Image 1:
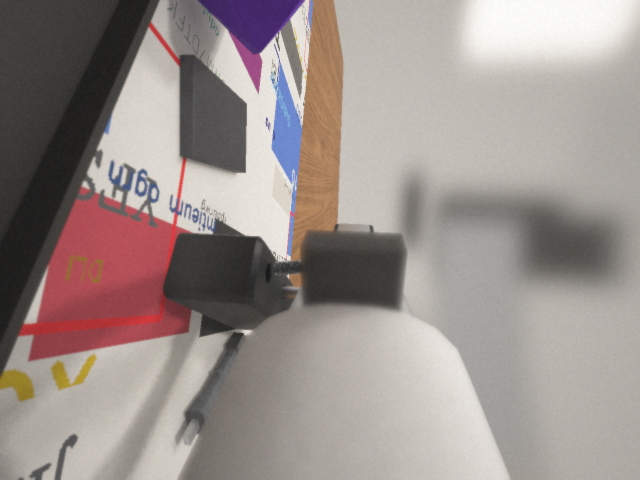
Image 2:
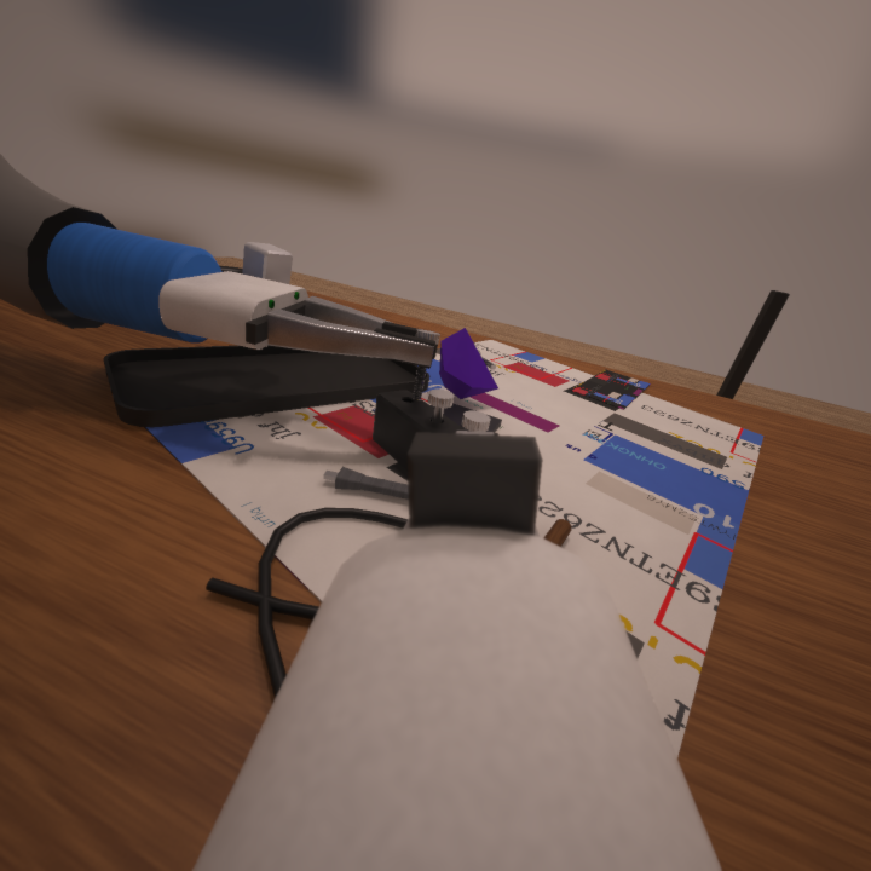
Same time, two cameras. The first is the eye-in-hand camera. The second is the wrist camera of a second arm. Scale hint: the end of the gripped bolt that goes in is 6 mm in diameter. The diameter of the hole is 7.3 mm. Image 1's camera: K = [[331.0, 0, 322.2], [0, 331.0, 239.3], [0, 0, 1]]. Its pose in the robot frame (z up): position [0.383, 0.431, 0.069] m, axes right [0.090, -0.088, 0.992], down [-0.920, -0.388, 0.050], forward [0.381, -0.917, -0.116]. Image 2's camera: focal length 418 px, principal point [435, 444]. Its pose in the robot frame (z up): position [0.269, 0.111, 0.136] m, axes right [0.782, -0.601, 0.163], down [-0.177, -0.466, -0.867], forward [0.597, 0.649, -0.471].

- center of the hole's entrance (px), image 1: [268, 273]
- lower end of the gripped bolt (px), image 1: [275, 268]
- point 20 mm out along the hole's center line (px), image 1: [318, 276]
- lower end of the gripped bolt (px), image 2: [416, 399]
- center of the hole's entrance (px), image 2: [408, 399]
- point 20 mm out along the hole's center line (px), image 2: [412, 369]
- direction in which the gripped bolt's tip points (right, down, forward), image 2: [-0.18, 0.92, 0.35]
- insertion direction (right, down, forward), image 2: [-0.16, 0.87, 0.47]
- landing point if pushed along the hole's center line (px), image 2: [416, 401]
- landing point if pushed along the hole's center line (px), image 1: [272, 268]
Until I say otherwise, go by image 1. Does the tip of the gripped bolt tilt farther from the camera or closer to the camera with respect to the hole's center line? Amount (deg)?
farther, 3 degrees
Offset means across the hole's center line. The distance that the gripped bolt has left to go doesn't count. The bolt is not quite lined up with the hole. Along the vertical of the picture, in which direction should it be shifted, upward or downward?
Downward
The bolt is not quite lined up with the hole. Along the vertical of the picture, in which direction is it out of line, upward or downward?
Upward
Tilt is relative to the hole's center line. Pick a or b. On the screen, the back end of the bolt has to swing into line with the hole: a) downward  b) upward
a
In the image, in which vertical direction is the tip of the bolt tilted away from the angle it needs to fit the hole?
Down
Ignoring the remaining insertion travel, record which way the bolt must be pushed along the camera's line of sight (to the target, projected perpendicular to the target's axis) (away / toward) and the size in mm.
Toward, 4.9 mm
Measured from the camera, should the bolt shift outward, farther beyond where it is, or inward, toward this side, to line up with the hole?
Inward
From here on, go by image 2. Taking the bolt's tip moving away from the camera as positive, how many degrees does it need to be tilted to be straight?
7°
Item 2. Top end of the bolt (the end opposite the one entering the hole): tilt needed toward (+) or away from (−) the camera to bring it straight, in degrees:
7°
